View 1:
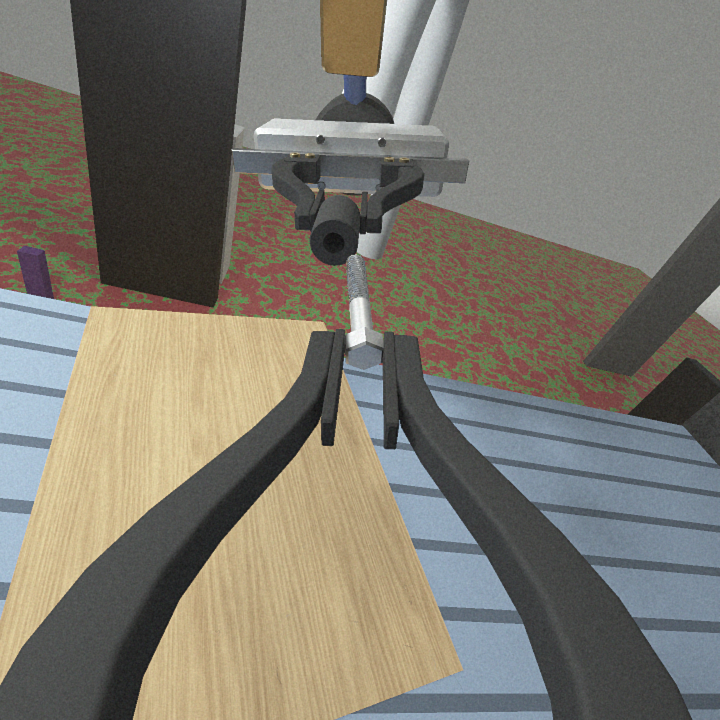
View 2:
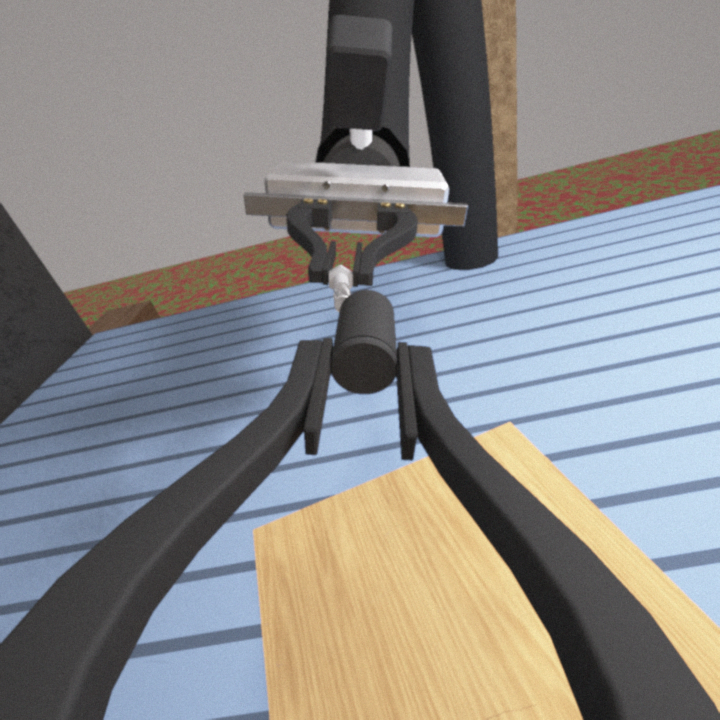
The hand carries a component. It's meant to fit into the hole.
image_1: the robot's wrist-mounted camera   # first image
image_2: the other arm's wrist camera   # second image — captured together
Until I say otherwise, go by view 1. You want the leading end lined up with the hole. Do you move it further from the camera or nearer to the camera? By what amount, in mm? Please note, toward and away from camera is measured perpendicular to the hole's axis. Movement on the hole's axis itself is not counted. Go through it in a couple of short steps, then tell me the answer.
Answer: View 1: leading end at [355, 262], hole at [333, 243]
View 2: leading end at [343, 304], hole at [366, 314]
Let g be the gap along the axis, d the offset away from view 1's camera, and s the offset to the right in view 1
s ≈ 7.8 mm
In view 1 it looks 4.0 mm out along the axis: 0.37 g + 0.93 d - 0.07 s = 4.0
In view 2 it looks 2.7 mm out along the axis: 0.47 g - 0.87 d - 0.12 s = 2.7
Solving: g = 9.7 mm, d = 1.0 mm
So: nearer, 1.0 mm

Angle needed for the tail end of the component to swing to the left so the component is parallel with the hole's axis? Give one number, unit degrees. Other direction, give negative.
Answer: 7

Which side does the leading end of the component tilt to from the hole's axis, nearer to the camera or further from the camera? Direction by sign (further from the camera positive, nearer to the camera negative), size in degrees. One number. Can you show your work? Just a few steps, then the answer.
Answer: If it were straight, the component would be seen about 24° from end-on
It's seen about 35° from end-on
Its tail end leans 35 - 24 = 11° further from the camera, so its leading end points nearer to the camera
So: -11
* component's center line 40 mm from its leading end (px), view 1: [364, 357]
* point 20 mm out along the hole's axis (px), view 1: [328, 269]
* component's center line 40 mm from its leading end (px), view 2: [340, 277]
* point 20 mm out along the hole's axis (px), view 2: [368, 286]
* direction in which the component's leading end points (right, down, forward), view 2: [0.07, 0.40, -0.91]
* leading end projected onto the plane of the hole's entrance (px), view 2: [340, 319]
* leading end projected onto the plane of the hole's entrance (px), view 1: [356, 250]
